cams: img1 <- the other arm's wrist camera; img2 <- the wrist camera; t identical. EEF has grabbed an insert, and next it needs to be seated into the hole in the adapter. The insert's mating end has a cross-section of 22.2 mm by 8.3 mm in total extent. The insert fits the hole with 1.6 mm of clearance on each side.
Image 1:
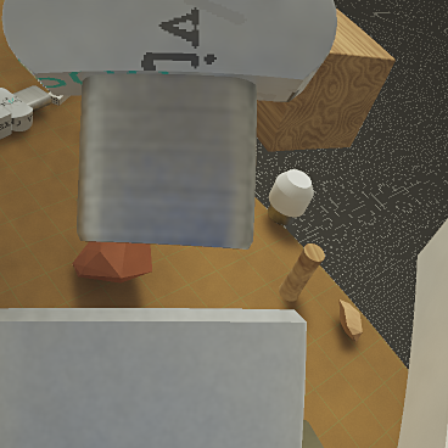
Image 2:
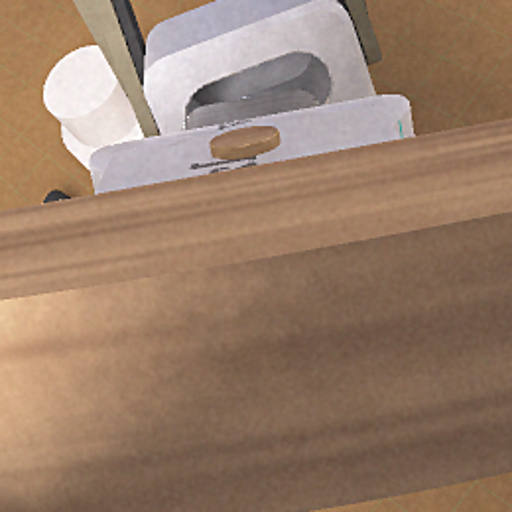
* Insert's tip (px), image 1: [164, 244]
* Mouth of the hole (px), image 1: [147, 309]
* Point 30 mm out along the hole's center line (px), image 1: [144, 83]
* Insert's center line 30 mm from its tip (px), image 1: [169, 20]
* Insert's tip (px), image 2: [252, 121]
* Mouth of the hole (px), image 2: [259, 100]
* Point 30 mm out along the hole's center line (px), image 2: [282, 170]
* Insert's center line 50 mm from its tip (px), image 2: [261, 235]
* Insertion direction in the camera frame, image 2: [-0.06, -0.37, 0.93]
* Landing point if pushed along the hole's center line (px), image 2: [247, 104]
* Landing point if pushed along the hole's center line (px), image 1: [164, 309]
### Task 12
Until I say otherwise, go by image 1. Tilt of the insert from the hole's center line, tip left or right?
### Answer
Left
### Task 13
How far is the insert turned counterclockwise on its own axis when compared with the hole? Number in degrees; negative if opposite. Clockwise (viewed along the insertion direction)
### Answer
-10
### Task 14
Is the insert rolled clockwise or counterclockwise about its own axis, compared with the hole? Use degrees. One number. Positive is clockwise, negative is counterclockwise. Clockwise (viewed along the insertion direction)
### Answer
+10
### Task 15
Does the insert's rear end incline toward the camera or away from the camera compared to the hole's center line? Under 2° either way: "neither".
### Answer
Toward
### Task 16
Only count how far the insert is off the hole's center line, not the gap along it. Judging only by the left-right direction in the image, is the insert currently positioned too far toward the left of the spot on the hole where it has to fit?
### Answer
No
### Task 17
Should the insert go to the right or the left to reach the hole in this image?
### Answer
The left
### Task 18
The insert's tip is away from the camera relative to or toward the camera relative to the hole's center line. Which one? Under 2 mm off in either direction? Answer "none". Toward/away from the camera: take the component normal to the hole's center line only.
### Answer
none
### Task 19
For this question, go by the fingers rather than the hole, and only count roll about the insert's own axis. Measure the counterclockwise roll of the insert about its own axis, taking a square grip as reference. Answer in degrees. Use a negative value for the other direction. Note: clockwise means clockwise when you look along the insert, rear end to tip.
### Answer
+11
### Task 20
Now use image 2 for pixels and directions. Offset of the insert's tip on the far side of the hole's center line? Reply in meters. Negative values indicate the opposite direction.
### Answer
+0.0002
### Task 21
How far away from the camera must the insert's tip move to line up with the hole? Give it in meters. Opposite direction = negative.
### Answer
-0.0002
